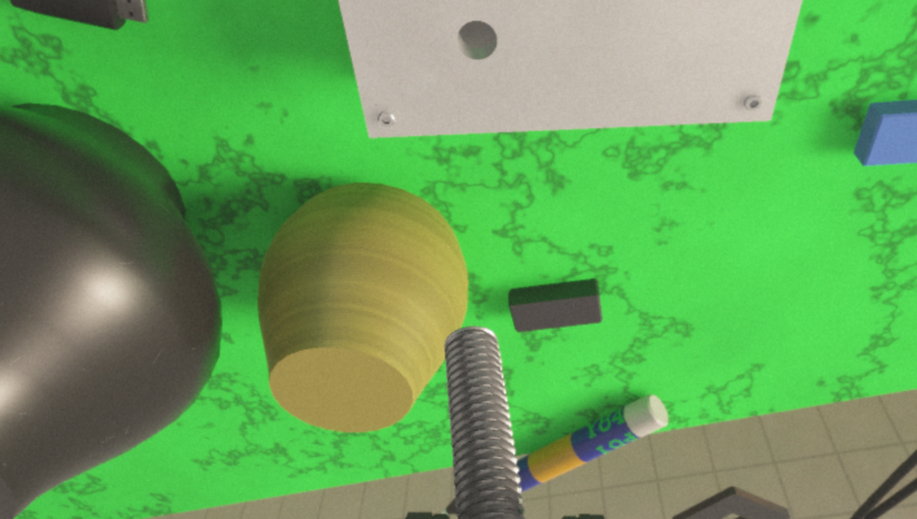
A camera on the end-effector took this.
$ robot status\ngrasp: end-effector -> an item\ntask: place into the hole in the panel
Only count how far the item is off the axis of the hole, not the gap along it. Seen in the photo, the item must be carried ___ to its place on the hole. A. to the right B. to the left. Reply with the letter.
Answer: B
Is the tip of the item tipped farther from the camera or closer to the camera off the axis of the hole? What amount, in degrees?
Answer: 1° farther
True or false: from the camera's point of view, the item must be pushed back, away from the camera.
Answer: False
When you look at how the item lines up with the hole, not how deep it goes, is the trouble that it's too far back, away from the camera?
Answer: Yes
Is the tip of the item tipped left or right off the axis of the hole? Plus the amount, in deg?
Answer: 8° left
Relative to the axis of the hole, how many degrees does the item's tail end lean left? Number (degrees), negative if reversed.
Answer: -8
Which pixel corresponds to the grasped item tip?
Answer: [470, 342]
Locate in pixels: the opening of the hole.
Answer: [477, 40]
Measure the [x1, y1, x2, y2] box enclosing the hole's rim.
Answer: [456, 20, 497, 59]
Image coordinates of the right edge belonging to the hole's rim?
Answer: [497, 42]
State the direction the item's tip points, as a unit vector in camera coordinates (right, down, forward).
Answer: [-0.11, -0.66, 0.74]
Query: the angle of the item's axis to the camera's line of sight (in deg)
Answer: 50
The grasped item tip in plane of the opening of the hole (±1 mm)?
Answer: no
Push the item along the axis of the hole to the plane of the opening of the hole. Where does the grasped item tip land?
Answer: [486, 84]
